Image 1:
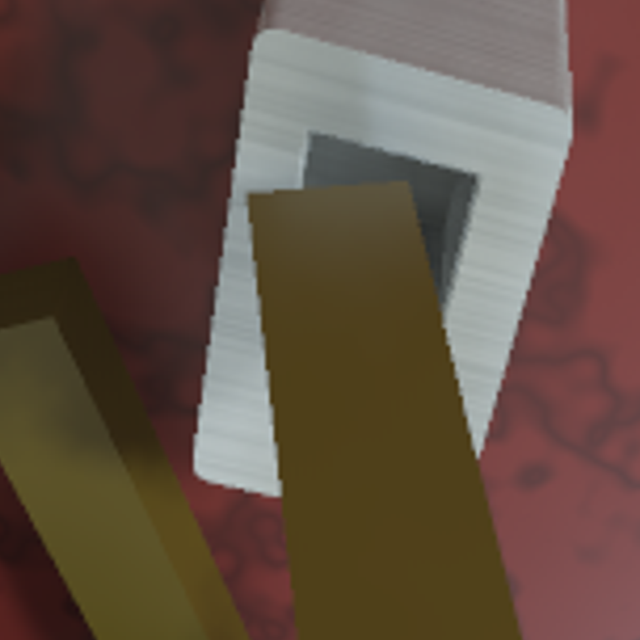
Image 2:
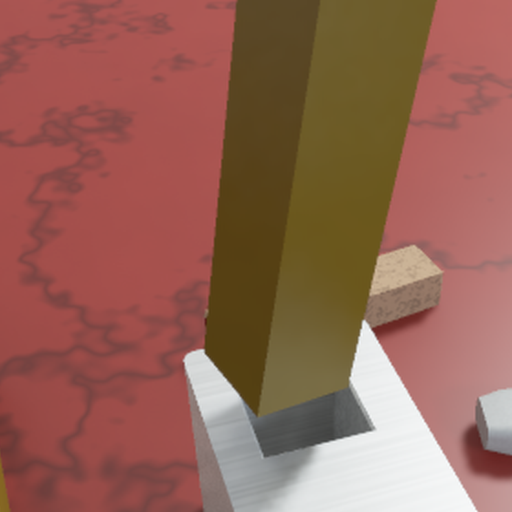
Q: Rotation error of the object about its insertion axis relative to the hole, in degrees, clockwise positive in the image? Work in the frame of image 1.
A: -15
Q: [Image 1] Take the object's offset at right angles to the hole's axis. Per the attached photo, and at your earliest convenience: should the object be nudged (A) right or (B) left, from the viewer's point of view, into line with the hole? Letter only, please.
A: A
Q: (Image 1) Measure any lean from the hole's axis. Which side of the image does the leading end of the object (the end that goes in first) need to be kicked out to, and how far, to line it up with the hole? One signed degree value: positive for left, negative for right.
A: -9°
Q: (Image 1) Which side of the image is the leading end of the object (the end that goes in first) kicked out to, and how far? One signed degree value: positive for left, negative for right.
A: 9°
